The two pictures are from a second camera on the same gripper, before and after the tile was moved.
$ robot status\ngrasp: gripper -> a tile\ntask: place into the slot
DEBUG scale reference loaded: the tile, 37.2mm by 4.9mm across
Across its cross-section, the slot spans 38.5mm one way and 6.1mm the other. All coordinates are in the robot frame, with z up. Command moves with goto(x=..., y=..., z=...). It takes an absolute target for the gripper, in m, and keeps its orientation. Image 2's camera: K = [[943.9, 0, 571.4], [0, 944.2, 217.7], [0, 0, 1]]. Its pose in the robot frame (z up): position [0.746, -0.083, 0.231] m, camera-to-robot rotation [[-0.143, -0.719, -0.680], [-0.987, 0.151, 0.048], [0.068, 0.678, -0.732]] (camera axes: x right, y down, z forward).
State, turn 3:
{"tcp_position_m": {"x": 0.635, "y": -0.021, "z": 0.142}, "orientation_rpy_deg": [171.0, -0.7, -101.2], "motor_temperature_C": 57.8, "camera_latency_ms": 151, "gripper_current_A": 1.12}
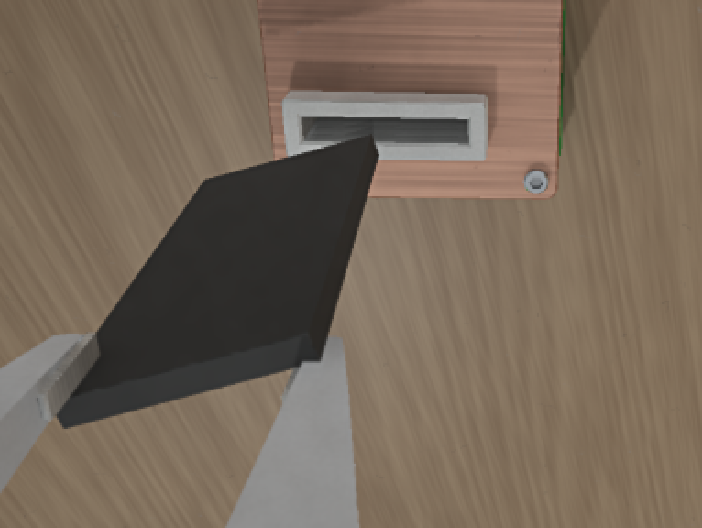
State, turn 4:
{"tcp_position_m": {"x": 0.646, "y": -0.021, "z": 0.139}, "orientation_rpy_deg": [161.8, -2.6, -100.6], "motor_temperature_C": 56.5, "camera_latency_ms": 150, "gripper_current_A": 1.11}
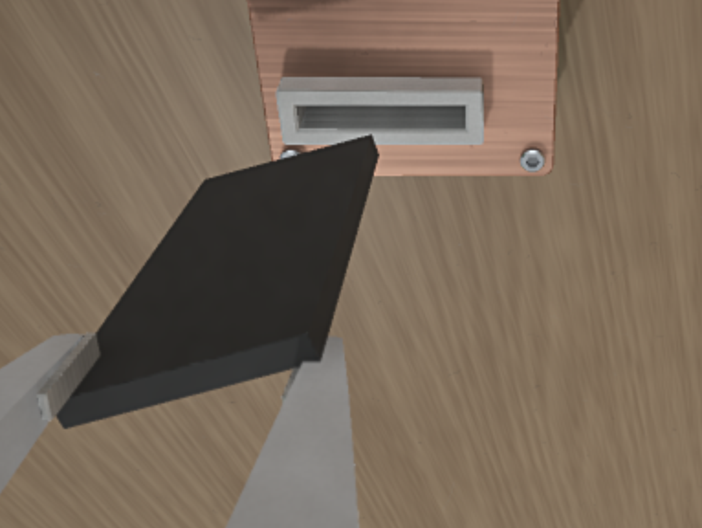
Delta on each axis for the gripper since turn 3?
{"x": 0.011, "y": 0.000, "z": -0.003}

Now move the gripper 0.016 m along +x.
goto(x=0.662, y=-0.021, z=0.139)
